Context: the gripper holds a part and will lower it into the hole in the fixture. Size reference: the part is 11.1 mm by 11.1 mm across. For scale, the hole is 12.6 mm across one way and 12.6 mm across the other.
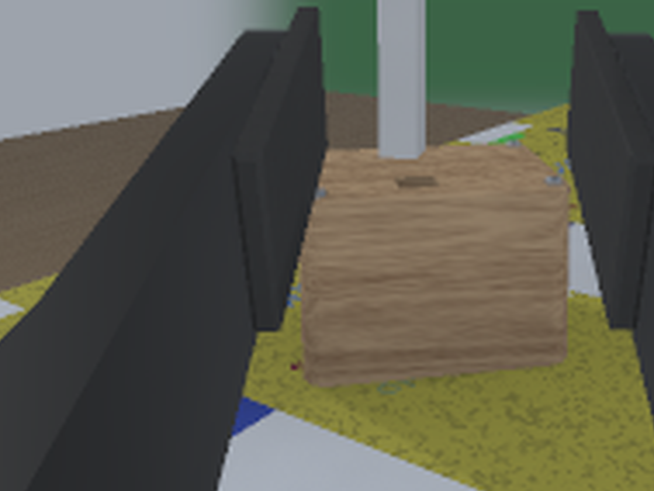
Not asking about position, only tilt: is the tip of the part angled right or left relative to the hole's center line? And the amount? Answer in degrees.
0.4° left
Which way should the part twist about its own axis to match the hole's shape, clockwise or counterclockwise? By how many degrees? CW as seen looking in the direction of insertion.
Can't tell exactly from this view: probably between 16.0° clockwise and 27.0° counterclockwise. A closer look or another angle would help.
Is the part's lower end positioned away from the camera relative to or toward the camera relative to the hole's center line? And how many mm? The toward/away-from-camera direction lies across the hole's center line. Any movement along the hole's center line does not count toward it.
Can't tell exactly from this view: somewhere between 16 mm toward and 1 mm away. I'd look again from closer, or from another side.
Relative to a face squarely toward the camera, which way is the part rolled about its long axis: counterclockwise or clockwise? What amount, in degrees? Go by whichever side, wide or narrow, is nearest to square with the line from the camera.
Hard to tell from this view: somewhere between 53.0° clockwise and 10.0° clockwise. A closer look or another angle would help.
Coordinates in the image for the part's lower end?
(402, 153)
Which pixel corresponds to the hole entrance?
(416, 182)
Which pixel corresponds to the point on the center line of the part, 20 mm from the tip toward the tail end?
(402, 86)
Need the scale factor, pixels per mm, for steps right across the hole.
3.3
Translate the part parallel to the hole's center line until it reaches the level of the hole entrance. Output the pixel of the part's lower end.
(403, 191)
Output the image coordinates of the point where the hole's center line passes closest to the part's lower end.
(416, 145)
